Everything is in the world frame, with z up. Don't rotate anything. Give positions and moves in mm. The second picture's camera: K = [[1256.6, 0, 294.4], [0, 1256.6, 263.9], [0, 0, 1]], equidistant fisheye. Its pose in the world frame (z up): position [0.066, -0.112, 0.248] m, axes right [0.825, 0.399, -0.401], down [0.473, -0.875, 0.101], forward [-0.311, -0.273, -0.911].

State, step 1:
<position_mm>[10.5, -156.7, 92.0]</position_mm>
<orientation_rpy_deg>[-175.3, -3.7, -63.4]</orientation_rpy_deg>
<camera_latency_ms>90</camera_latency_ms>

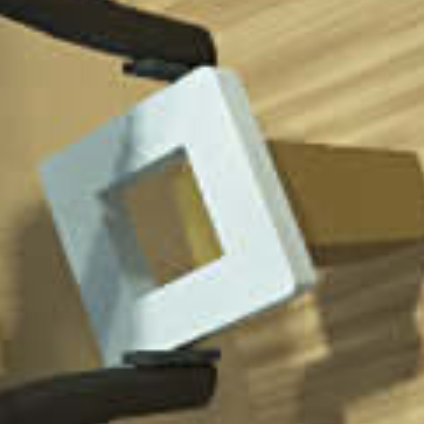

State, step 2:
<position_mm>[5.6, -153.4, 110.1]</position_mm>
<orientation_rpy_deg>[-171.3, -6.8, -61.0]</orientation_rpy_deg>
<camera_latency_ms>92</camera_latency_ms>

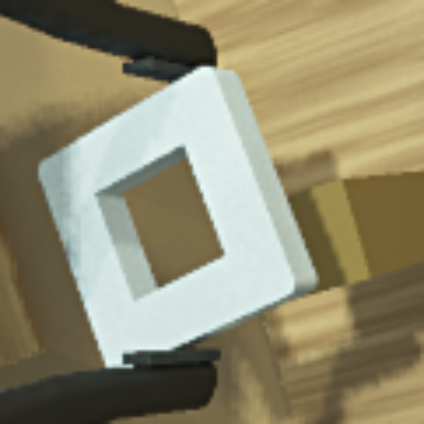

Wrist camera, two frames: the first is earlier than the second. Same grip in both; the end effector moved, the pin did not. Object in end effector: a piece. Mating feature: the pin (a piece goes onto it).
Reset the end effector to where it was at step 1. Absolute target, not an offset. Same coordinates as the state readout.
[10.5, -156.7, 92.0]
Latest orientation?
[-171.3, -6.8, -61.0]
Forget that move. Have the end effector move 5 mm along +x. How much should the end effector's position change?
[5.0, 0.0, 0.0]
